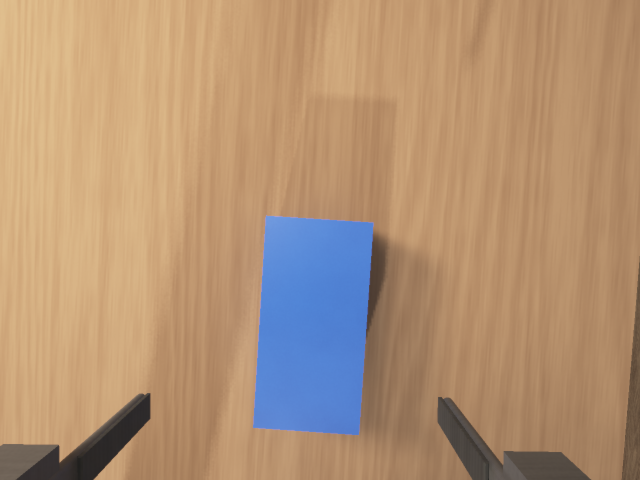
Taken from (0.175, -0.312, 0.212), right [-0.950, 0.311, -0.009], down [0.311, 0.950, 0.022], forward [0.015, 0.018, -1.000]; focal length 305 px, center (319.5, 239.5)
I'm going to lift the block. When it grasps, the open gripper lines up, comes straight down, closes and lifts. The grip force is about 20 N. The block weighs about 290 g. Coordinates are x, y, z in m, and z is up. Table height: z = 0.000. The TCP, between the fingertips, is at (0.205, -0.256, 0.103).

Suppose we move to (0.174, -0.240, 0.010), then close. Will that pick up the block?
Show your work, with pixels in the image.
Open fingertips: (280, 335) and (437, 336)
Their height above the table: 0.010 m
Way in: a finger hits the block at (268, 367).
Answer: No
